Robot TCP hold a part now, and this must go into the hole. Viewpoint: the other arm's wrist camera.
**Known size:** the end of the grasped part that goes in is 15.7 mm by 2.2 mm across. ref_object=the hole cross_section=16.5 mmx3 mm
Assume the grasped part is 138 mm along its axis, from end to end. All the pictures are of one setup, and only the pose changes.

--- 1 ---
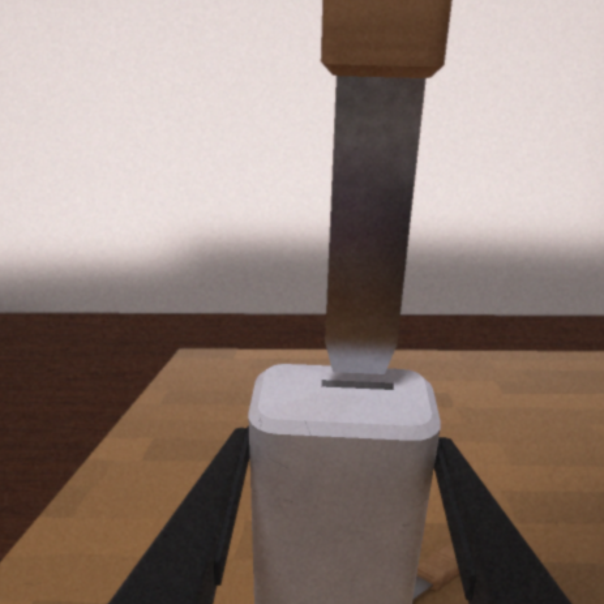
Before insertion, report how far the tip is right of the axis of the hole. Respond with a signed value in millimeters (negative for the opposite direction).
0.0

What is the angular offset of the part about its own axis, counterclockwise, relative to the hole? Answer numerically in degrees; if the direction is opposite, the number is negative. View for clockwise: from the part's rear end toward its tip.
0

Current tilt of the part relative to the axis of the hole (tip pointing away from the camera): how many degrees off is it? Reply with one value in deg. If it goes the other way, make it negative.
0

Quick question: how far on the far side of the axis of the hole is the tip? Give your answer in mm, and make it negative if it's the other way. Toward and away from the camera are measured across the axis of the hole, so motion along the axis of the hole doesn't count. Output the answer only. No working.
0.0

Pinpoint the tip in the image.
(358, 371)

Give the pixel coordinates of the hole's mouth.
(357, 384)

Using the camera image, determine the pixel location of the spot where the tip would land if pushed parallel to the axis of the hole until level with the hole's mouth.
(357, 384)

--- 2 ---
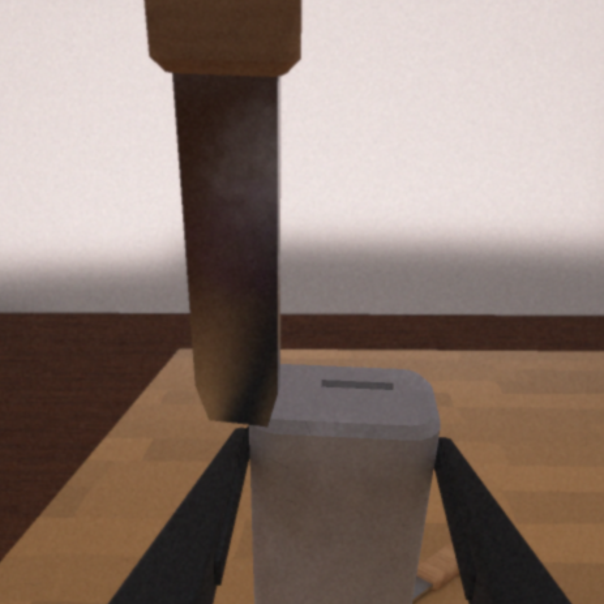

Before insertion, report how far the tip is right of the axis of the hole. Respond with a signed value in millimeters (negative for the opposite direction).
-24.5

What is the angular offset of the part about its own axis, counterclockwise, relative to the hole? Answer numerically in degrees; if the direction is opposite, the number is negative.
-7

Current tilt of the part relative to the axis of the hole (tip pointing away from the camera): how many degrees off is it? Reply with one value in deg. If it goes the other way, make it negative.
-1

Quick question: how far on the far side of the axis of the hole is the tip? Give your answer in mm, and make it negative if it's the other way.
-22.8

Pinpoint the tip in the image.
(238, 422)

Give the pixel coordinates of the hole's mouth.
(357, 384)

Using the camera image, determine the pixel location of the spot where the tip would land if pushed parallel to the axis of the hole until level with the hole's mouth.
(239, 445)

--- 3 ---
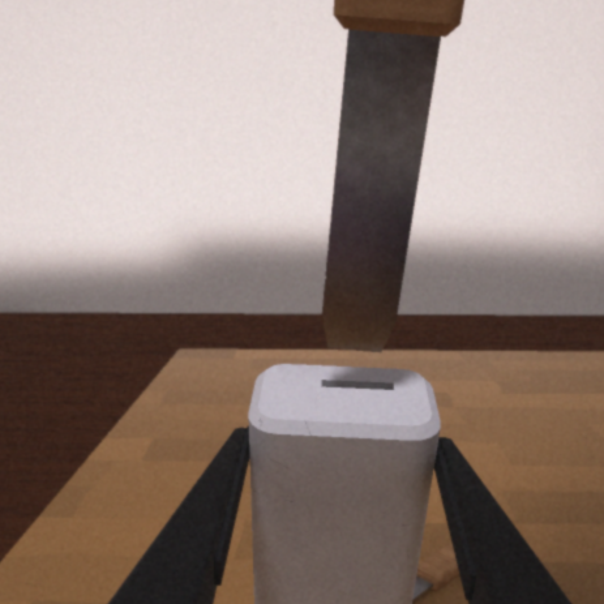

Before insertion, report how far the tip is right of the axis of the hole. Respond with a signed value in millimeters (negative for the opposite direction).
-1.2

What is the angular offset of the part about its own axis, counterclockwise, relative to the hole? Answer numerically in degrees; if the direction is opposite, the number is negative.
0

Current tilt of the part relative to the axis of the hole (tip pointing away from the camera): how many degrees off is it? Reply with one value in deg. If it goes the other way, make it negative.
-2

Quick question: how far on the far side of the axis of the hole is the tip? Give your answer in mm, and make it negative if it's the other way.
-1.7

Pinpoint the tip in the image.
(354, 349)

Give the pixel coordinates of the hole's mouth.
(357, 384)

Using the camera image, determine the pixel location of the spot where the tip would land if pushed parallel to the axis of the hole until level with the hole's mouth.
(351, 388)

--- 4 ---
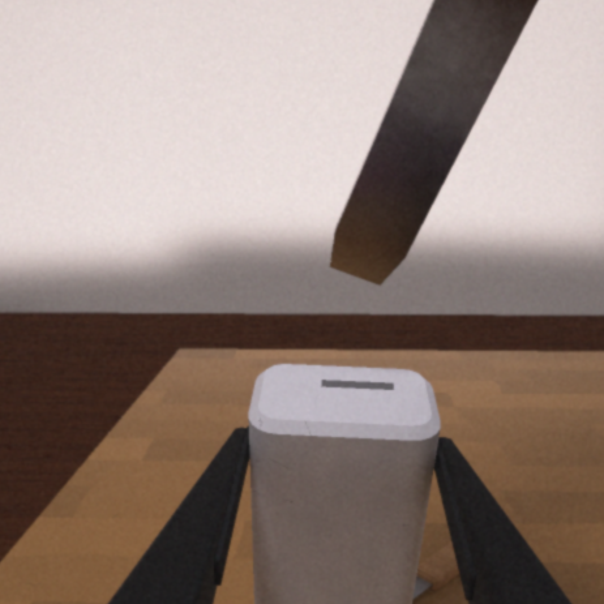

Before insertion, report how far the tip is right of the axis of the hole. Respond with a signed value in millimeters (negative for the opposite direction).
-2.3

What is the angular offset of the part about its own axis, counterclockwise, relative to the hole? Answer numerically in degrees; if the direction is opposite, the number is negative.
0

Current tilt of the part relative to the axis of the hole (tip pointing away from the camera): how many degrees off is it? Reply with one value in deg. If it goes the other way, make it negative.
+3

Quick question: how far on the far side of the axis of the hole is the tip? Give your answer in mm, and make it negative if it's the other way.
+3.9

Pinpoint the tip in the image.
(354, 275)

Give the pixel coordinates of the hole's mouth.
(357, 384)

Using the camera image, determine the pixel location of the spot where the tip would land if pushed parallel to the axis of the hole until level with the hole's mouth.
(348, 375)

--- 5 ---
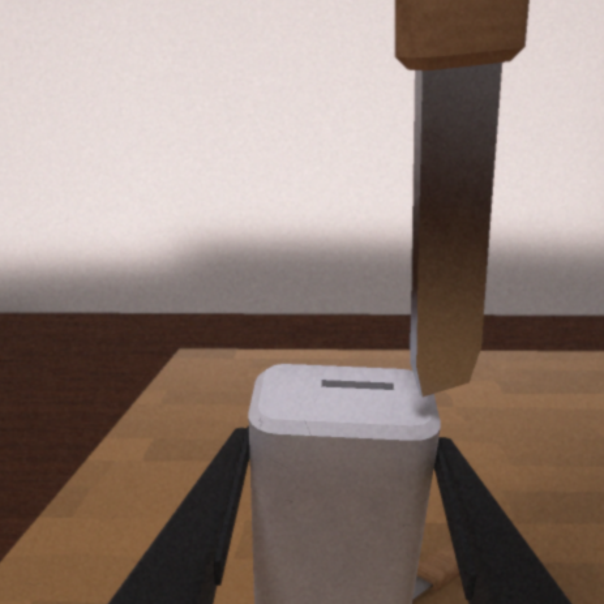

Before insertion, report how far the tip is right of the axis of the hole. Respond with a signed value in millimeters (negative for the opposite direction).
+18.7

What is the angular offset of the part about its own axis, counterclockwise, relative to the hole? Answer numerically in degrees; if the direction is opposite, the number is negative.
+27

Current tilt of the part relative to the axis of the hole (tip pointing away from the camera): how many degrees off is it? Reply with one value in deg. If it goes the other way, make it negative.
-1

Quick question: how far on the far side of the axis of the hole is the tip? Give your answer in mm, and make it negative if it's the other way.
-7.0

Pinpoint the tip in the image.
(444, 388)

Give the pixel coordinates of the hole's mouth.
(357, 384)

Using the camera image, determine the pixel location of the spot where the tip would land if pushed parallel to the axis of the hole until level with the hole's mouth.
(440, 413)
